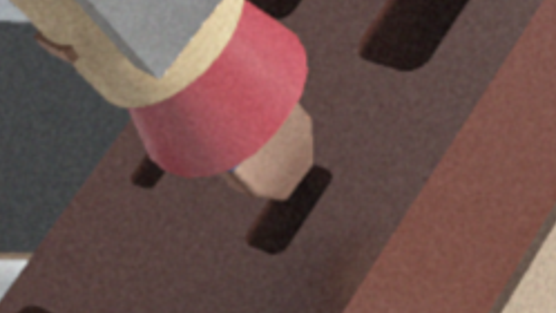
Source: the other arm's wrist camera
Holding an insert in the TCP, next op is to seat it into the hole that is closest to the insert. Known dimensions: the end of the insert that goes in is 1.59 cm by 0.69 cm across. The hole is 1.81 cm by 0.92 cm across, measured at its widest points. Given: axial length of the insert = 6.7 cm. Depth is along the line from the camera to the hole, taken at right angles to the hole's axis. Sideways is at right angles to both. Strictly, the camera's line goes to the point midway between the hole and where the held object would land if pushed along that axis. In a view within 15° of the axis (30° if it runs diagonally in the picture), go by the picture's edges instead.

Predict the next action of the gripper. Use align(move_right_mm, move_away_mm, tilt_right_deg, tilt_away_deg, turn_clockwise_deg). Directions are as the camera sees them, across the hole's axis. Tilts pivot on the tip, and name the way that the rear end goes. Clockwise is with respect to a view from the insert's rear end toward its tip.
align(-3.3, 5.9, 3, 0, -7)

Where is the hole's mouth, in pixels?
(288, 207)

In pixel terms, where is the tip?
(291, 177)

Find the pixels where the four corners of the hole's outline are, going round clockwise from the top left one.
(296, 157), (337, 172), (280, 258), (239, 242)

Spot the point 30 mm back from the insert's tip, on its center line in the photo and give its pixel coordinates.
(203, 72)

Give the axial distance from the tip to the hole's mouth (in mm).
12 mm

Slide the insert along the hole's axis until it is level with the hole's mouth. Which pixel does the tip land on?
(320, 217)
